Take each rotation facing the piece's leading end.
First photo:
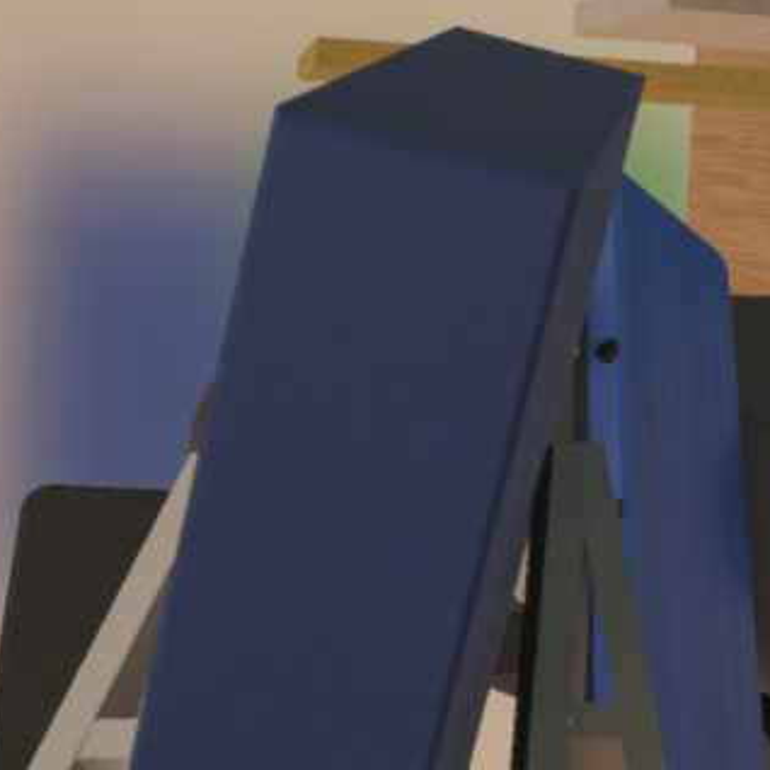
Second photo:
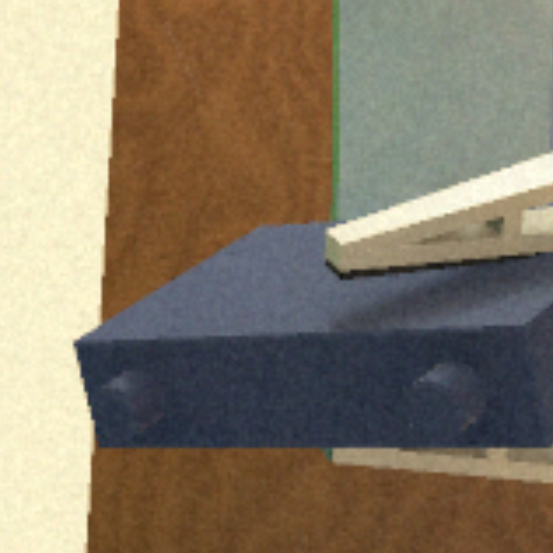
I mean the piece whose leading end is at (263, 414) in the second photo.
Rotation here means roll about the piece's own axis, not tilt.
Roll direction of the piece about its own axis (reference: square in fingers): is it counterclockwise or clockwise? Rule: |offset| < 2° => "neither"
Counterclockwise
